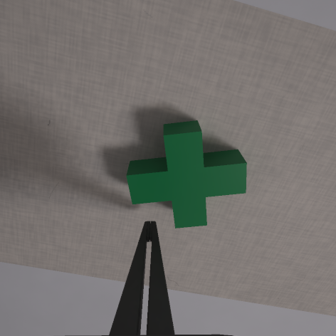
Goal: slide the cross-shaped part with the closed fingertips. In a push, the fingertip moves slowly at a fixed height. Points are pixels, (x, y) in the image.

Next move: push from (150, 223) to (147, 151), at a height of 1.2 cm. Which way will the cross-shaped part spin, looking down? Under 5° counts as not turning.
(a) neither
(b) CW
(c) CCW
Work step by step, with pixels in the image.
In the image, it goes mostly up.
The center of mass is at (185, 176).
The push's line passes left of the center of mass.
Pushing up, left of the center of mass, turns it clockwise.
Answer: b
